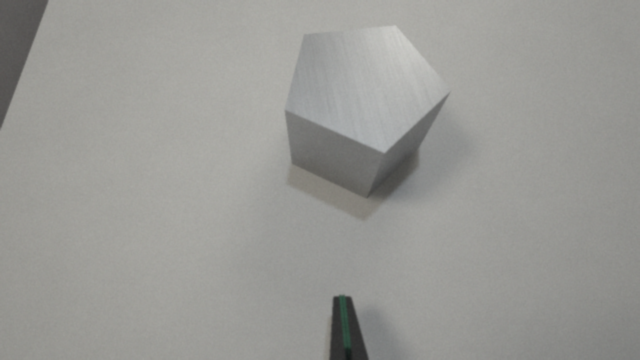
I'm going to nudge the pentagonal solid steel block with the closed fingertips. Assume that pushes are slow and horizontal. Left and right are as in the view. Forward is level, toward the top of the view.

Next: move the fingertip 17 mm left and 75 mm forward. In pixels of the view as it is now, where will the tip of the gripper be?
(301, 133)

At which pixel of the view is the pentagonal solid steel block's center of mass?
(357, 112)

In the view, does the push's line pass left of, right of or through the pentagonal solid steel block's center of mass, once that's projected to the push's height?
Left of it

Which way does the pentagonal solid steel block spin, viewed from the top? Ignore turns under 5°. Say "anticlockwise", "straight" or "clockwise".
clockwise

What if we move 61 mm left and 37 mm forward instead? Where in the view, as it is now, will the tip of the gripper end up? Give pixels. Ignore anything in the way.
(193, 209)

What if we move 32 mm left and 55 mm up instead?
(215, 281)
